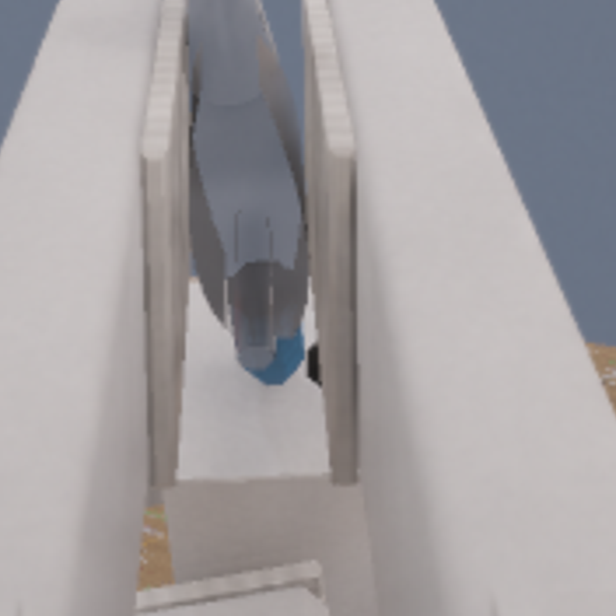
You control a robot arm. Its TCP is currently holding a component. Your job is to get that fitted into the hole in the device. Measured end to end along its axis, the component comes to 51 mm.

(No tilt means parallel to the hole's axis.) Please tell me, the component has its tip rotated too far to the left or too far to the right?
Too far to the right.

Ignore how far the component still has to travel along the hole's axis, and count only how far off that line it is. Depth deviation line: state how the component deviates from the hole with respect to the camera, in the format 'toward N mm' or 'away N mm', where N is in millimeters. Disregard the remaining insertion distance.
toward 1 mm

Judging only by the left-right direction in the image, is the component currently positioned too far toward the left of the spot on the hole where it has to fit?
Yes

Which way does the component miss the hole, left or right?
left

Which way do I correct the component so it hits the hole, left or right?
right
